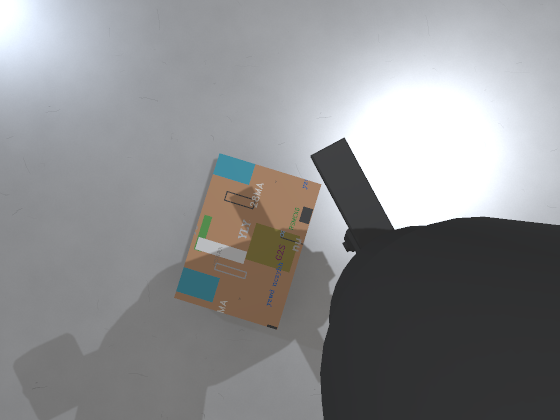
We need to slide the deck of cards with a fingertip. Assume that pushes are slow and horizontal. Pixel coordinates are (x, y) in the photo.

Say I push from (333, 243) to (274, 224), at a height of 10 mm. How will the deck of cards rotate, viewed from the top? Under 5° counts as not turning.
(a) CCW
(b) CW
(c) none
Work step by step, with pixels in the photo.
In the photo, it goes mostly left.
The center of mass is at (250, 238).
The push's line passes above the center of mass.
Pushing left, above the center of mass, turns it counterclockwise.
Answer: a
